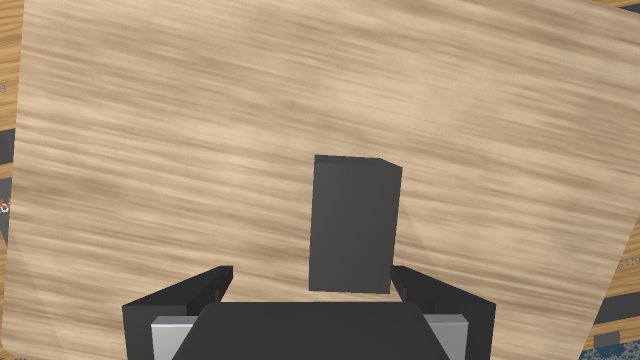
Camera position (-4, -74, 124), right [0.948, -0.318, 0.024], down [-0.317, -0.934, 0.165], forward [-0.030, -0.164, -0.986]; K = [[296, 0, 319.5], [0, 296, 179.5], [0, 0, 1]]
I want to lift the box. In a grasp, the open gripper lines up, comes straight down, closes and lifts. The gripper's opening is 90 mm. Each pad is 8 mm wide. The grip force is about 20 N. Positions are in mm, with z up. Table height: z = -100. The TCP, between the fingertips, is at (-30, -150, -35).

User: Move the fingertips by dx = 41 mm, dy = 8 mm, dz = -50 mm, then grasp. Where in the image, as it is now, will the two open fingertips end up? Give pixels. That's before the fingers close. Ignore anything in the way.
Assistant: (300, 212) and (423, 212)

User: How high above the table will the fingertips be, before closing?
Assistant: 16 mm

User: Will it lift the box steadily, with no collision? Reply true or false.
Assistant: true

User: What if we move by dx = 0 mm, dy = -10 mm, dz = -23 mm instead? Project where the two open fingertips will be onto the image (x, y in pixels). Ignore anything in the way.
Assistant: (248, 267) and (385, 267)

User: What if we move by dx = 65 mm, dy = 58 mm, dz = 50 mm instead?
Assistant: (306, 139) and (548, 141)
